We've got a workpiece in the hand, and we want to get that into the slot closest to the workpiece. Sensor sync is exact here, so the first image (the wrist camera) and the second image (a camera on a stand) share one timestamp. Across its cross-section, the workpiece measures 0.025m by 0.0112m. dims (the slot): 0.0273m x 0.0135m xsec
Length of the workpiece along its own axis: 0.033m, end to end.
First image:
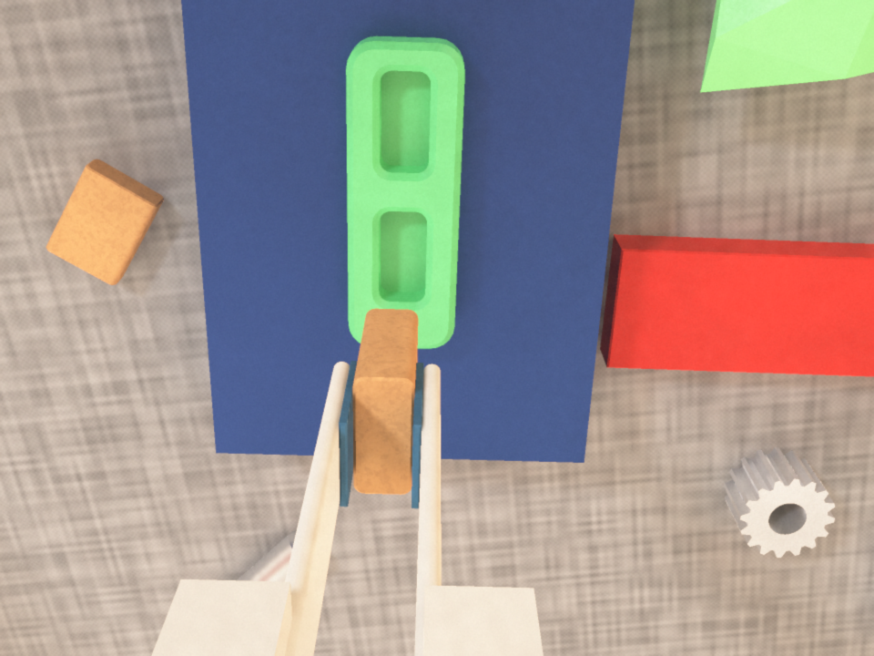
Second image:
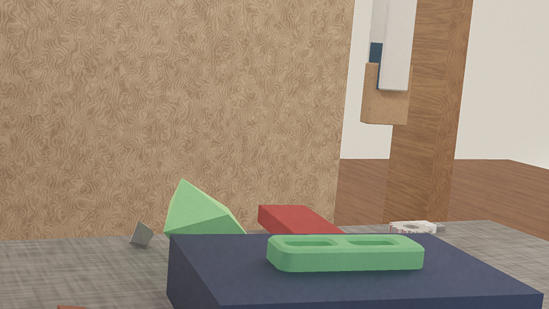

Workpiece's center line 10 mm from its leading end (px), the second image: (384, 105)
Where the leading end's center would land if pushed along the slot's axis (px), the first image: (402, 256)
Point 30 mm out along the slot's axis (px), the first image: (398, 299)
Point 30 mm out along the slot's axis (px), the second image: (377, 189)
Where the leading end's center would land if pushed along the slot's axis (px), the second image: (370, 241)
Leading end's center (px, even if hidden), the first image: (391, 361)
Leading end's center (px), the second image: (383, 123)
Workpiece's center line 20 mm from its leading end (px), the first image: (386, 405)
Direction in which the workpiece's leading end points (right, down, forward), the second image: [-0.08, 0.98, 0.15]
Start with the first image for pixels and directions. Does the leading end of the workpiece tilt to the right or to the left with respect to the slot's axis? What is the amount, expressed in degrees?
0°
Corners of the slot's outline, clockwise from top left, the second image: (345, 237), (388, 237), (398, 244), (355, 244)
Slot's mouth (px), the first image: (402, 259)
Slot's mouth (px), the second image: (372, 241)
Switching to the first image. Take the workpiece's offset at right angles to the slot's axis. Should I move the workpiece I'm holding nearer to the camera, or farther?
I should move it farther.
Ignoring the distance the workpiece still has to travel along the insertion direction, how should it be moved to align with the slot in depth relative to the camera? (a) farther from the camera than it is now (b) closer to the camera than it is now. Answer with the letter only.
a
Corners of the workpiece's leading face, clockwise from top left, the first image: (368, 309), (416, 310), (413, 410), (368, 408)
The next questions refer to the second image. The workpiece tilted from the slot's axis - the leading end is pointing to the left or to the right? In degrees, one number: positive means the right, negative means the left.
0
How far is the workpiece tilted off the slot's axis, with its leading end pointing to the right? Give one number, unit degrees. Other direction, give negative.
0
